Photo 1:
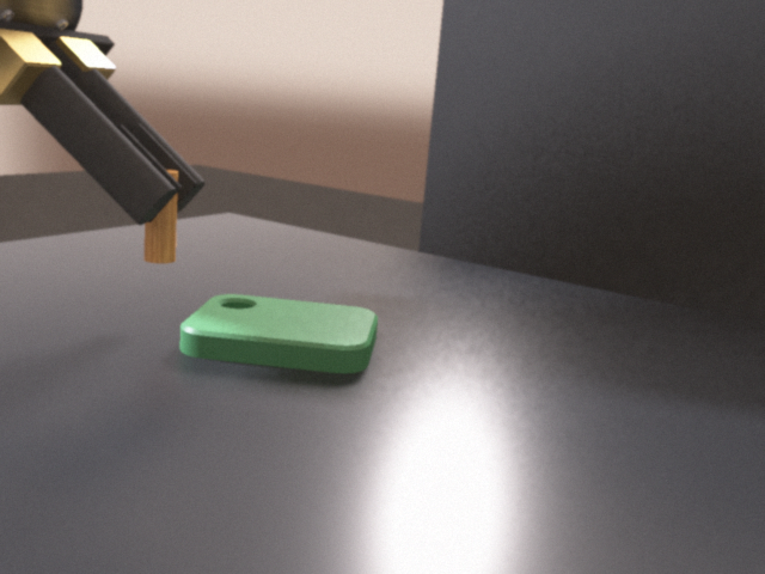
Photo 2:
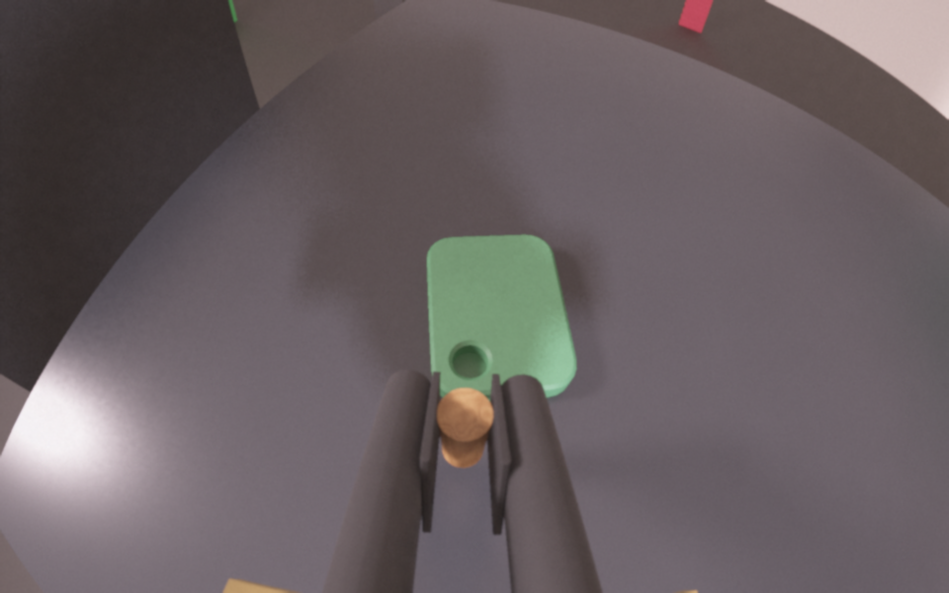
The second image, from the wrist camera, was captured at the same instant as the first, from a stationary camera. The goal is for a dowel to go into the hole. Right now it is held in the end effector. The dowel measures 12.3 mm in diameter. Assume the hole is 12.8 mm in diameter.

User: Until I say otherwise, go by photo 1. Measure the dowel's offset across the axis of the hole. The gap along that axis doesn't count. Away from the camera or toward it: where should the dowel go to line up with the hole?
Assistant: Toward it
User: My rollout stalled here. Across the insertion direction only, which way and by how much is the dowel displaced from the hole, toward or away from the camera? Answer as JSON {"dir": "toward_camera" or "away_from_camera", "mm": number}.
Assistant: {"dir": "away_from_camera", "mm": 15.3}
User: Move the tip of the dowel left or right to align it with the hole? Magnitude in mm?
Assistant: right, 30.5 mm
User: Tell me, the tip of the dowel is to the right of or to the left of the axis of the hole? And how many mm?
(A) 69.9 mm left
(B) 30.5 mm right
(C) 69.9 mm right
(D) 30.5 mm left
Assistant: D
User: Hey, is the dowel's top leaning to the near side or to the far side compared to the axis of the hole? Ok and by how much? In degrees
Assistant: far side, 0.4 deg
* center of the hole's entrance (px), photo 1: (237, 303)
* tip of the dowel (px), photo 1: (159, 260)
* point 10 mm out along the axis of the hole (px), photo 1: (238, 278)
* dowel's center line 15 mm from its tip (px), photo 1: (160, 223)
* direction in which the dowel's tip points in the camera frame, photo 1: [-0.09, 0.97, 0.24]
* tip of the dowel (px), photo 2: (463, 447)
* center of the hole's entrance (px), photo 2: (470, 359)
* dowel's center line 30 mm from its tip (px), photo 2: (464, 421)
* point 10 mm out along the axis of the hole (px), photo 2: (471, 348)
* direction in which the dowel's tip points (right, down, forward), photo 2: [-0.05, 0.52, 0.85]
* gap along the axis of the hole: 12.9 mm
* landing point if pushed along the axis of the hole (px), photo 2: (462, 455)
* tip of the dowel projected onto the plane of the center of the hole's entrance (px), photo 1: (159, 291)
